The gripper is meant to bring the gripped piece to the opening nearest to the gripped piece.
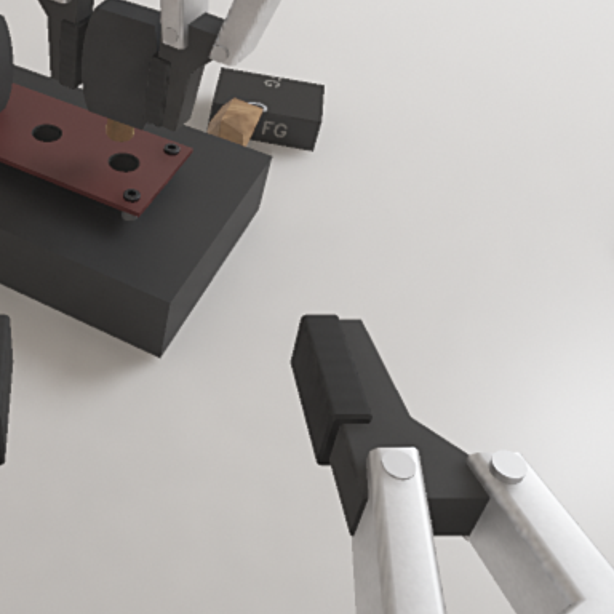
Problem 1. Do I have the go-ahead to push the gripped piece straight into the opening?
No. Move the gripped piece 2.2 mm right and 1.8 mm toward the camera. Then guide it straight in.

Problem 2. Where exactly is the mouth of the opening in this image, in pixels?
(123, 162)

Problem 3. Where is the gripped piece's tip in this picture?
(119, 134)

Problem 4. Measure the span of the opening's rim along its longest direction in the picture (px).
30 px

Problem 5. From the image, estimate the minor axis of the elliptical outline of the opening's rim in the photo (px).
18 px

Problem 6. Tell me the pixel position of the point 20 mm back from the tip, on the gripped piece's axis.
(125, 80)

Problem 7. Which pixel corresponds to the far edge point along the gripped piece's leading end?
(120, 126)

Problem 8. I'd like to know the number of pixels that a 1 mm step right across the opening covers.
3.0

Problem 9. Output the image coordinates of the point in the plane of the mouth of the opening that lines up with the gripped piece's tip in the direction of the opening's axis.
(117, 158)

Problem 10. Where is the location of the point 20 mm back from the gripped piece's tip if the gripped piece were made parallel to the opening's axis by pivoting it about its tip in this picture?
(125, 80)
